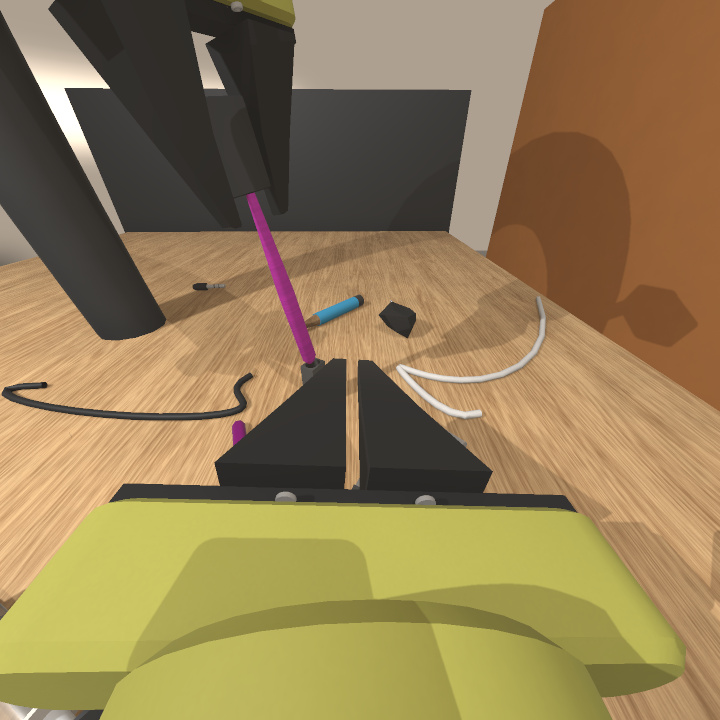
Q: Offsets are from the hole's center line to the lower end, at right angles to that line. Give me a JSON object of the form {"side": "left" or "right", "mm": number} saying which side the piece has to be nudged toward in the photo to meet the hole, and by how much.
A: {"side": "right", "mm": 1.2}

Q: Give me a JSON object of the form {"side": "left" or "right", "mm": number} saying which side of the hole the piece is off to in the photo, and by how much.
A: {"side": "left", "mm": 1.2}

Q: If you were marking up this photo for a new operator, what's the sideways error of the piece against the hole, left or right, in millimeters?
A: Left, 1.2 mm

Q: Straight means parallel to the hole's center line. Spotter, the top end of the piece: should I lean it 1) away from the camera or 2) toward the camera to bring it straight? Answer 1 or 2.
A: 1

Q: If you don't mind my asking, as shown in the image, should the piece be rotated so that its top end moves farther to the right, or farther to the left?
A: Its top end should move 10.9° farther to the right.

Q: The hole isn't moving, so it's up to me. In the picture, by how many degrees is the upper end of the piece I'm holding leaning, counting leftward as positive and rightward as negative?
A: 10.9°

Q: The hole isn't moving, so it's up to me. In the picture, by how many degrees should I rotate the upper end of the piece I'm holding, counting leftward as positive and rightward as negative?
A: -10.9°
